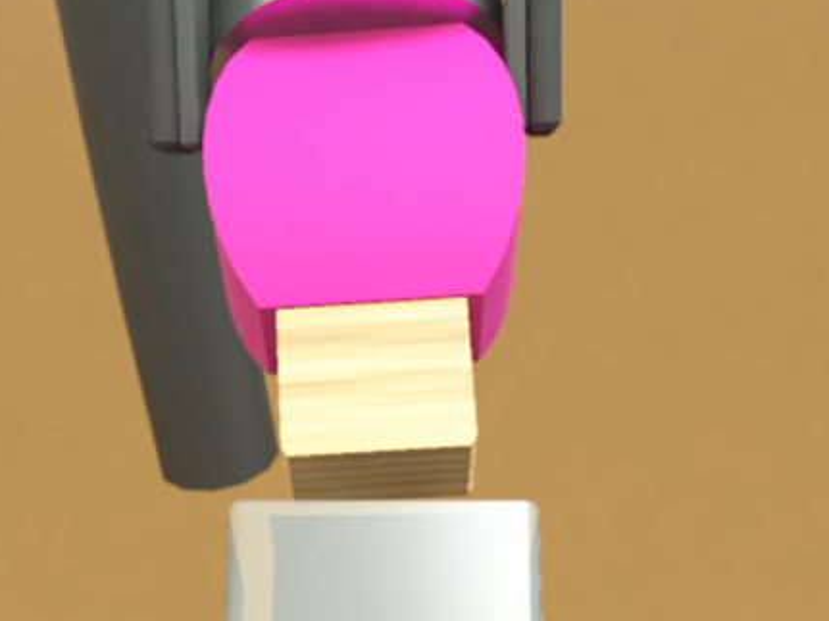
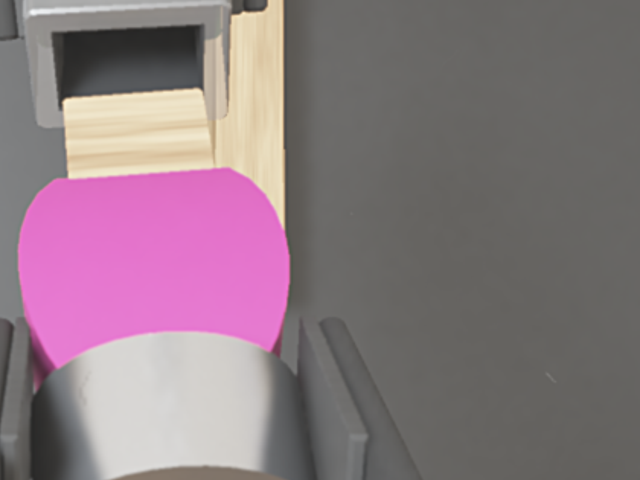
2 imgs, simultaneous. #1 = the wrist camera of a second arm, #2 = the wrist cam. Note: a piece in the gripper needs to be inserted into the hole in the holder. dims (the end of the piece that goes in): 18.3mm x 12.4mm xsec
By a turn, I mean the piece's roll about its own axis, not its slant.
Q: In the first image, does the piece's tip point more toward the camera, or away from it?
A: toward

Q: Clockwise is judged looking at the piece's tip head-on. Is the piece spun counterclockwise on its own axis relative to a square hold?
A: no
